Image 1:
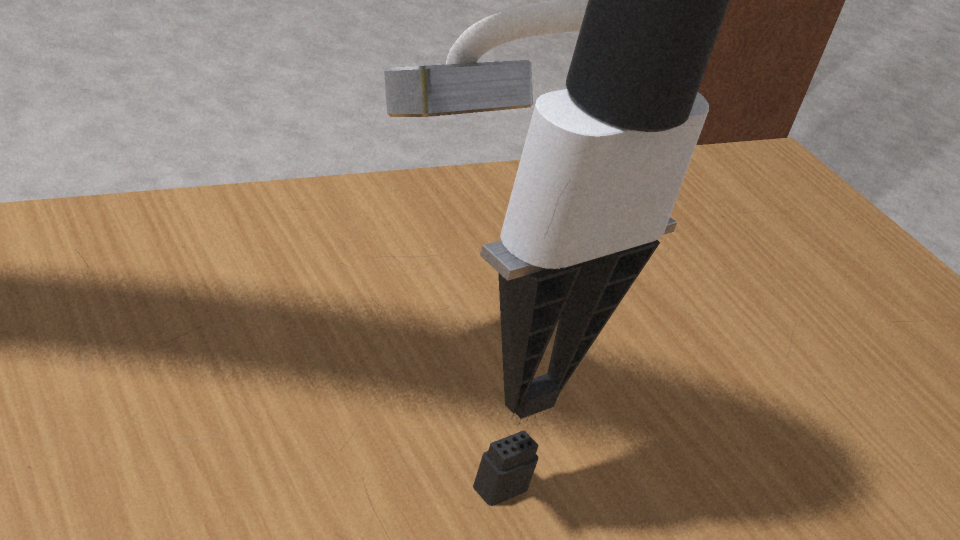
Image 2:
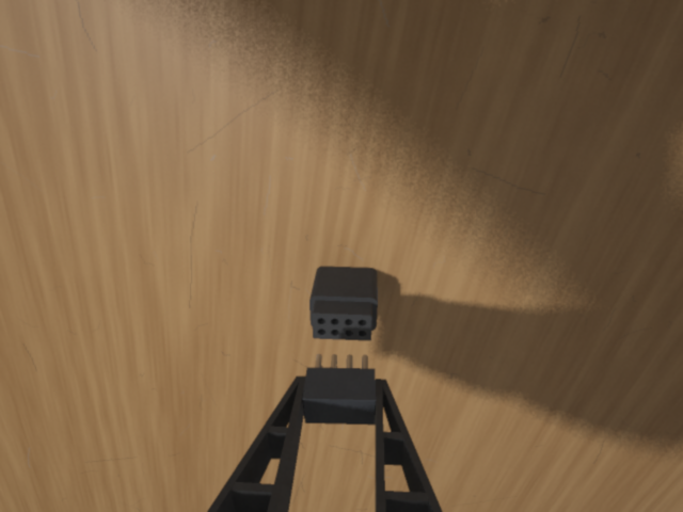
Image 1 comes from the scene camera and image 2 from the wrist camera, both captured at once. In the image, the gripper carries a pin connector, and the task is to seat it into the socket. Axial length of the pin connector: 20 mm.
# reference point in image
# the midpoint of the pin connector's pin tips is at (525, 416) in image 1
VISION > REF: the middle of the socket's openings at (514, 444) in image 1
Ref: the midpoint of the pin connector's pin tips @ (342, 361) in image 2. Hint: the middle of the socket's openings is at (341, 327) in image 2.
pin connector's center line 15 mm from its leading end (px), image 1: (534, 394)
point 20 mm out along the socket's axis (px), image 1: (524, 414)
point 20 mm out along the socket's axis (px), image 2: (337, 366)
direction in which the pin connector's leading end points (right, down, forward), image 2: [0.04, -0.53, 0.84]
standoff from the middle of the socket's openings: 18 mm
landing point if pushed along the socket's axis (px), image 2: (345, 327)
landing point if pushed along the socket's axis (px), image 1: (516, 443)
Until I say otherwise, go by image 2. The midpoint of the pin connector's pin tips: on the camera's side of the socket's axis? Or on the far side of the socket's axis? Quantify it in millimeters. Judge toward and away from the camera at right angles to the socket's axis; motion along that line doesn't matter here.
0 mm
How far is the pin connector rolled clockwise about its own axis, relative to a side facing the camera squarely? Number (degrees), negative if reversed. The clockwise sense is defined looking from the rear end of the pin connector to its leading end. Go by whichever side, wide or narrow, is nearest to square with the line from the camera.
-3
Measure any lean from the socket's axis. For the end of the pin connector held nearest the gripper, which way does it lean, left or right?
right
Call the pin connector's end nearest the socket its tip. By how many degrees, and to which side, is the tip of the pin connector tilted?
2° to the left
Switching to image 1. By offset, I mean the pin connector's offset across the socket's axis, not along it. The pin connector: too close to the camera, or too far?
Too far
